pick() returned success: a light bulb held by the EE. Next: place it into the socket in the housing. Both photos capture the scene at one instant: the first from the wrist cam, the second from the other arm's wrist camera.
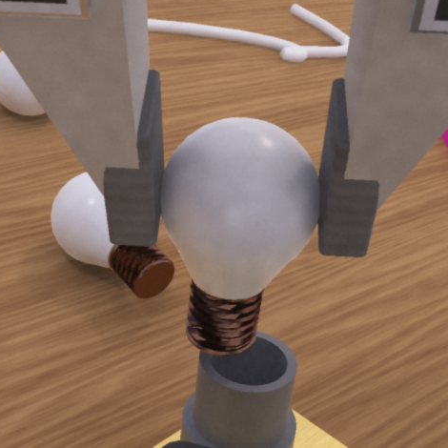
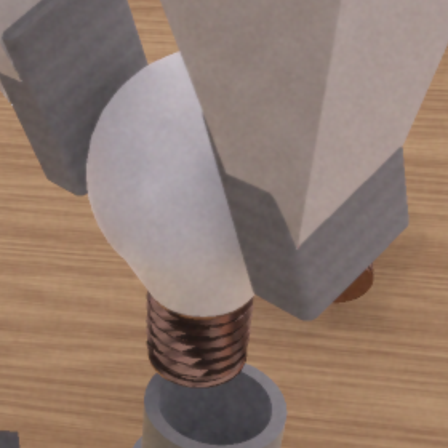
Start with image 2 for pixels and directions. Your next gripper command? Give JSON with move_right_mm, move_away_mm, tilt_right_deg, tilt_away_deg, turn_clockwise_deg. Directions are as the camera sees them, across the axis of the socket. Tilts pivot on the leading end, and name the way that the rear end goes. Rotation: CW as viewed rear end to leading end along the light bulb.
{"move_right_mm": 3.2, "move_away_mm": -5.5, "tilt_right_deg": 2, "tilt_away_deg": 3, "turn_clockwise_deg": 0}
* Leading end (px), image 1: (220, 333)
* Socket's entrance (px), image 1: (248, 359)
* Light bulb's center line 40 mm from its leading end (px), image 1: (246, 152)
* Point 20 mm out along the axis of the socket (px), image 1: (261, 271)
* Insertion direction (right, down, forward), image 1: [-0.10, 0.89, 0.45]
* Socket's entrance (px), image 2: (214, 403)
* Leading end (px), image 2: (196, 354)
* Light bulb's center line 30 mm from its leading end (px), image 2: (206, 177)
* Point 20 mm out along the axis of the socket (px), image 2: (228, 289)
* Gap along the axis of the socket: 3.6 mm
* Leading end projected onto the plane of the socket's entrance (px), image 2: (194, 372)
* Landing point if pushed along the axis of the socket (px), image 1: (218, 348)

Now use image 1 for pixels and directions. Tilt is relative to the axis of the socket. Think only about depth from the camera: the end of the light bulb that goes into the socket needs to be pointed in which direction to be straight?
Toward the camera

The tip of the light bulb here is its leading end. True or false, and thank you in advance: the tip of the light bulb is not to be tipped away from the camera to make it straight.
True
